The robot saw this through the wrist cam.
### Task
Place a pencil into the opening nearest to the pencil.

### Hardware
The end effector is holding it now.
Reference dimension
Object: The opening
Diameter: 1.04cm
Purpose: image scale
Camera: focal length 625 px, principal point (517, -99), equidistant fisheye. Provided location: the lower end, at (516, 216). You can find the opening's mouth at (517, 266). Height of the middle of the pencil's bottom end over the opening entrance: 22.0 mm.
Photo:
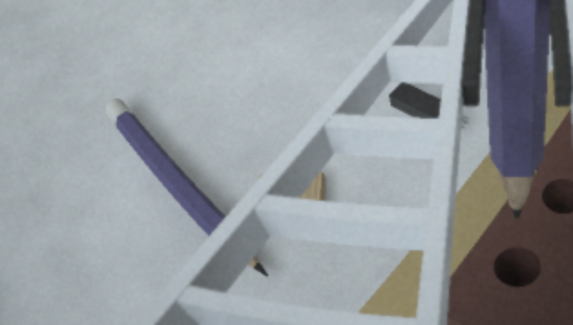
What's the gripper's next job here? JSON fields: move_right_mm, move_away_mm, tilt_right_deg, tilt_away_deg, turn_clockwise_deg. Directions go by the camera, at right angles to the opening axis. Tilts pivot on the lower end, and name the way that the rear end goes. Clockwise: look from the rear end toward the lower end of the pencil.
{"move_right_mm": 0.1, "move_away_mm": -0.2, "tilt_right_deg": 0, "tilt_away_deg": 0, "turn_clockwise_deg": 0}
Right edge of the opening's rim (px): (541, 266)
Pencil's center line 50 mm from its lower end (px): (517, 26)
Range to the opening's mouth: 14.4 cm
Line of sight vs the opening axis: 27°
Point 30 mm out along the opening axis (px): (517, 195)
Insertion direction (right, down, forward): [0.00, 0.87, 0.50]
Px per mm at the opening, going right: 4.6
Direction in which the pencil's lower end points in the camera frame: [0.00, 0.87, 0.50]
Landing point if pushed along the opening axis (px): (517, 265)
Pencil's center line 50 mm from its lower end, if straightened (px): (516, 26)
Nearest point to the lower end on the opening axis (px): (517, 217)
